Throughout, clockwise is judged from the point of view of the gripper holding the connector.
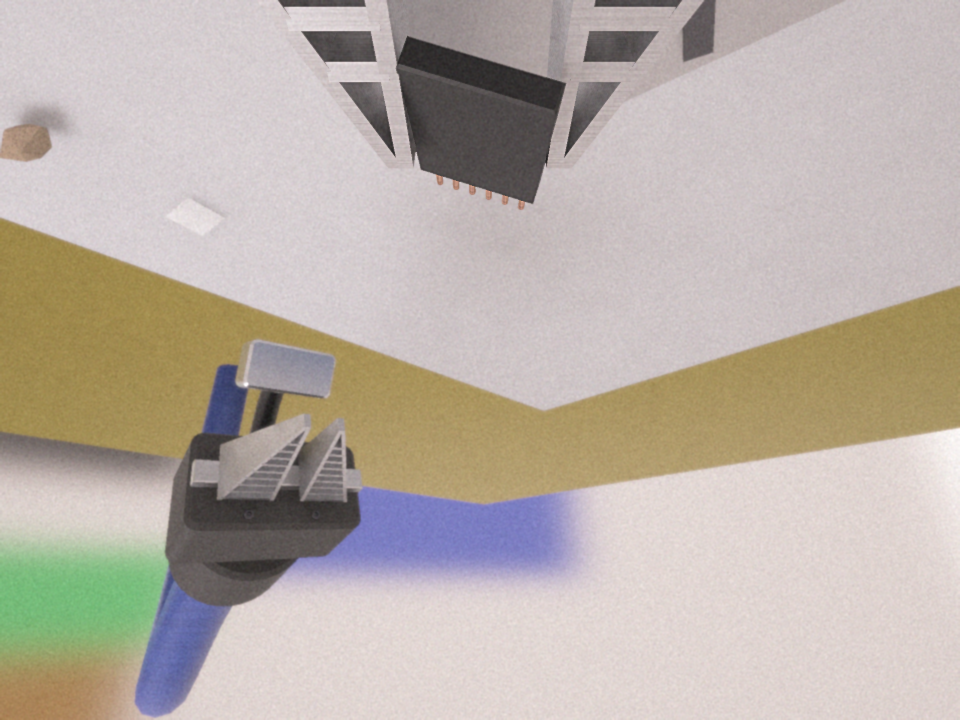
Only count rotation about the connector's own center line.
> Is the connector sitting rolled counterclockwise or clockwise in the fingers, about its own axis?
clockwise
